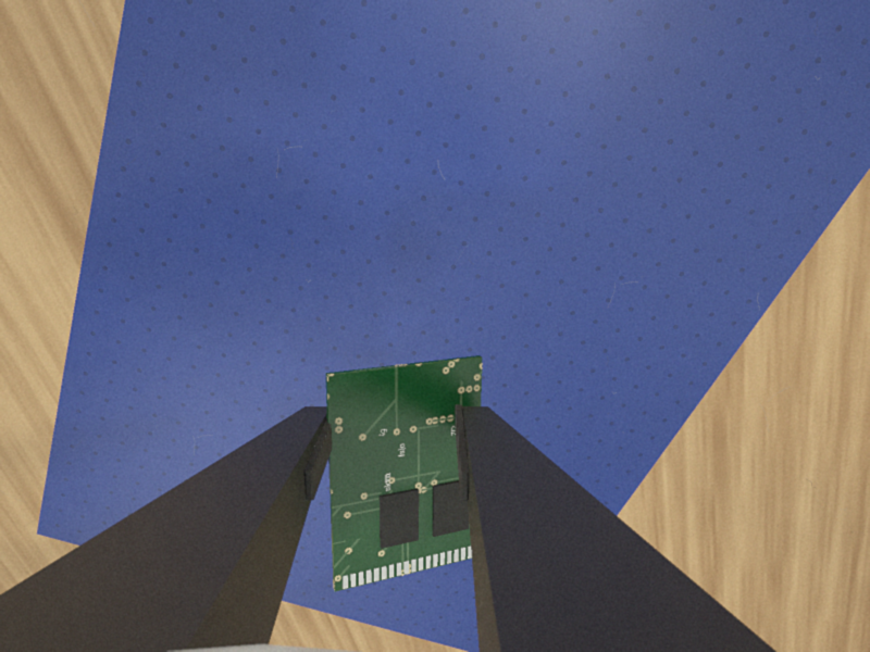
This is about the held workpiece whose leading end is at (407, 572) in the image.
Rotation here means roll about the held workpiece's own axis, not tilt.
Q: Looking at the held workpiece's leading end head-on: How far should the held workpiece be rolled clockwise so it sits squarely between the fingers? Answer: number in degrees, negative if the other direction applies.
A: -22
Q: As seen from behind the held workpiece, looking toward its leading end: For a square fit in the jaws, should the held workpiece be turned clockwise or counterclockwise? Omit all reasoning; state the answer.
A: Clockwise
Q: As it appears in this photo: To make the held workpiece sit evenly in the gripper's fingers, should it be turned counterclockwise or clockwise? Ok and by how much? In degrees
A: Clockwise, 22°
